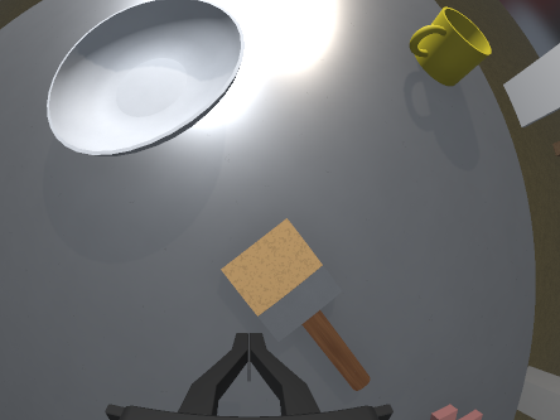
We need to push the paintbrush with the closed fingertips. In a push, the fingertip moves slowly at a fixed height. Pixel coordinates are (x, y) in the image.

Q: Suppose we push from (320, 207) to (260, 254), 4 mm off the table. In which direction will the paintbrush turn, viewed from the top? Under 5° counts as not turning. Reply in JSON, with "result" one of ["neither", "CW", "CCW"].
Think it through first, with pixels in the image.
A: In the image, it goes mostly left.
The center of mass is at (301, 305).
The push's line passes above the center of mass.
Pushing left, above the center of mass, turns it counterclockwise.
Answer: {"result": "CCW"}
